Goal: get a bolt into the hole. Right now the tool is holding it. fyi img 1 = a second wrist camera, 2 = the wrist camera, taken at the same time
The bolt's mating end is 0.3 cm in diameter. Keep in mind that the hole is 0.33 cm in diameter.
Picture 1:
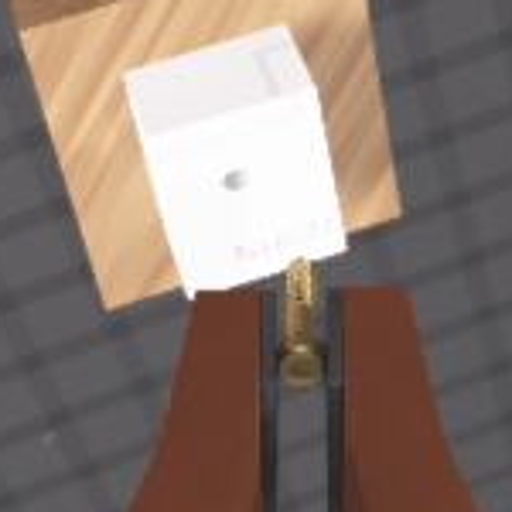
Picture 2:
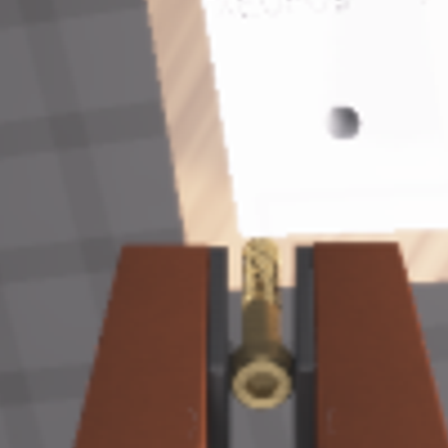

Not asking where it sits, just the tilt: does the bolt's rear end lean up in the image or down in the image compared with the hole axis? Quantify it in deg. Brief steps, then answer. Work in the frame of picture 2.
Tip at [260, 251]
10 mm back along its center line: [261, 328]
If it were straight, that would be at [224, 302]
The difference has a component of 24.1 px down in the image
At about 12.51 px/mm, that's 24.1 / 12.51 = 1.9 mm
Its rear end leans asin(1.9 / 10) = 11° that way, so its tip points up in the image
=> 11 degrees down
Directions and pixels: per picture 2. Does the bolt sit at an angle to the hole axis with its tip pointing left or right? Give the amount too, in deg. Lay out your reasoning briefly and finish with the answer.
Tip at [260, 251]
10 mm back along its center line: [261, 328]
If it were straight, that would be at [224, 302]
The difference has a component of 35.3 px right
At about 13.08 px/mm, that's 35.3 / 13.08 = 2.7 mm
Its rear end leans asin(2.7 / 10) = 16° that way, so its tip points left
=> 16 degrees left
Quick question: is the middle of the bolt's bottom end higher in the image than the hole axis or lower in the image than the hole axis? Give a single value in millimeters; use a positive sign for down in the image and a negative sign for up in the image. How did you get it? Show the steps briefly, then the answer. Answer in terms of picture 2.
Tip at [260, 251], hole at [342, 122]
Gap along the axis ≈ 19.0 mm
Pushed straight in, it lands at [321, 165]
Its miss has a component of 44.9 px down in the image
Scale that way ≈ 11.16 px/mm
Offset = 44.9 / 11.16 = 4.0 mm
=> 4.0
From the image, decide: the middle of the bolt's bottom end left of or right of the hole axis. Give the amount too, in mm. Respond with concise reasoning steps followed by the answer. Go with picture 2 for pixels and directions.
Tip at [260, 251], hole at [342, 122]
Gap along the axis ≈ 19.0 mm
Pushed straight in, it lands at [321, 165]
Its miss has a component of 20.5 px left
Scale that way ≈ 11.55 px/mm
Offset = 20.5 / 11.55 = 1.8 mm
=> 1.8 mm left
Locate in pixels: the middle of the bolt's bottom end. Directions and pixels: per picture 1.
[300, 268]
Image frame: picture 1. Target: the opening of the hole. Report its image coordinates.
[237, 180]
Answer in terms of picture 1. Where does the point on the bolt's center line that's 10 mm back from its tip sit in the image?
[301, 325]
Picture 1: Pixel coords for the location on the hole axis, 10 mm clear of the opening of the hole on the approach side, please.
[261, 240]
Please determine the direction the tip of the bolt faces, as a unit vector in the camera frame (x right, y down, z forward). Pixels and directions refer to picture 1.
[-0.01, -0.43, 0.90]
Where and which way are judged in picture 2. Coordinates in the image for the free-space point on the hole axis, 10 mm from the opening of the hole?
[312, 164]
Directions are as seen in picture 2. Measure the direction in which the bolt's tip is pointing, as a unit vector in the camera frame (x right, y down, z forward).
[-0.01, -0.43, 0.90]
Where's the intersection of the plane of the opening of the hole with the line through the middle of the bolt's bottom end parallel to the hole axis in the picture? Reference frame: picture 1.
[252, 149]
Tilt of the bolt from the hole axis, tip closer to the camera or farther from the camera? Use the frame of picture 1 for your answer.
farther
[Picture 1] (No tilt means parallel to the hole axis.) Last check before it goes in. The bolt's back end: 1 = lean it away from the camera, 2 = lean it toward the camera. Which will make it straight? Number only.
1
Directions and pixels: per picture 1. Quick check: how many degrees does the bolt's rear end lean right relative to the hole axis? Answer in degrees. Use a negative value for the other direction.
-12
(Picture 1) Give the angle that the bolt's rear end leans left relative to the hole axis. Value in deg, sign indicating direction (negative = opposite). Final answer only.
12
